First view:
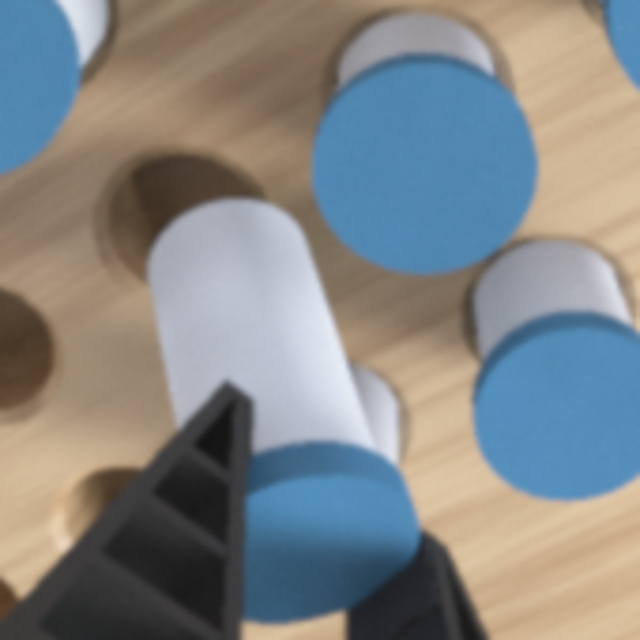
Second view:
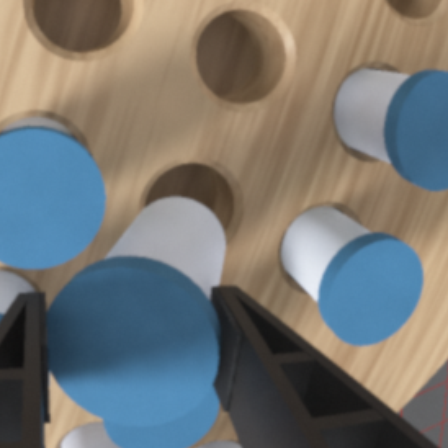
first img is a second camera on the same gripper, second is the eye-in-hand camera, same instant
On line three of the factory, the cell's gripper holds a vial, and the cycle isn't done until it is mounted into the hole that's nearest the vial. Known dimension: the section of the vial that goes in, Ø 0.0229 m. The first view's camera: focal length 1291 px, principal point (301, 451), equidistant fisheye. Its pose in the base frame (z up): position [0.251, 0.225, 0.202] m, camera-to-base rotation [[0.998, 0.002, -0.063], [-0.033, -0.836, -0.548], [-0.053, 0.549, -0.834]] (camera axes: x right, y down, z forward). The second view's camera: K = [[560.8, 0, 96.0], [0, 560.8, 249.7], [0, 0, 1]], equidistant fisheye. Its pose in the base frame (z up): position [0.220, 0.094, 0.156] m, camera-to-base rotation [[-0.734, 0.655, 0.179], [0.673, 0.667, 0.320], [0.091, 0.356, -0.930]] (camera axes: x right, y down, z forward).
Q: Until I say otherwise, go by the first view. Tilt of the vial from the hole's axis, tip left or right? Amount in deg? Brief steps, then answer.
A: Tip at (226, 259)
50 mm back along its center line: (298, 530)
If it were straight, that would be at (180, 451)
The difference has a component of 139.9 px right
At about 8.82 px/mm, that's 139.9 / 8.82 = 15.9 mm
Its back end leans asin(15.9 / 50) = 19° that way, so its tip points left
Final answer: Left, 19°
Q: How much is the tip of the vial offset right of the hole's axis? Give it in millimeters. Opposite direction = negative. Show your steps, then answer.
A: Tip at (226, 259), hole at (183, 231)
Gap along the axis ≈ 9.8 mm
Pushed straight in, it lands at (233, 232)
Its miss has a component of 48.4 px right
Scale that way ≈ 6.66 px/mm
Offset = 48.4 / 6.66 = 7.3 mm
Final answer: 7.3
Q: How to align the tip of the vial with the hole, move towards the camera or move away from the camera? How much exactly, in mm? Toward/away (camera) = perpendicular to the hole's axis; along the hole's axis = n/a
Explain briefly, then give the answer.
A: The first view: tip at (226, 259), hole at (183, 231)
The second view: tip at (177, 243), hole at (192, 210)
Let g be the gap along the axis, d the offset away from the first view's camera, and s the offset to the right in the first view
s ≈ 7.3 mm
In the first view it looks 1.8 mm out along the axis: 0.42 g + 0.91 d - 0.04 s = 1.8
In the second view it looks 3.6 mm out along the axis: 0.38 g - 0.88 d - 0.28 s = 3.6
Solving: g = 9.8 mm, d = -2.2 mm
Final answer: Away, 2.2 mm
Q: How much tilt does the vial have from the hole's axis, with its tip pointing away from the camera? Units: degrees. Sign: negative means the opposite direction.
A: -10
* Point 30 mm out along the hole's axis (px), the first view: (152, 324)
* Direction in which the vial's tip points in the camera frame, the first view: [-0.21, -0.73, 0.65]
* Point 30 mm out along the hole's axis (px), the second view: (228, 253)
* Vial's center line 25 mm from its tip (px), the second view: (160, 282)
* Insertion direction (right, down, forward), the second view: [-0.09, -0.36, 0.93]
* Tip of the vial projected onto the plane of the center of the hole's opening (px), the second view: (169, 229)
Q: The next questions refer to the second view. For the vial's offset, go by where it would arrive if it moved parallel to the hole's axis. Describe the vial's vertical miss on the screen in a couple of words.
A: Too far down
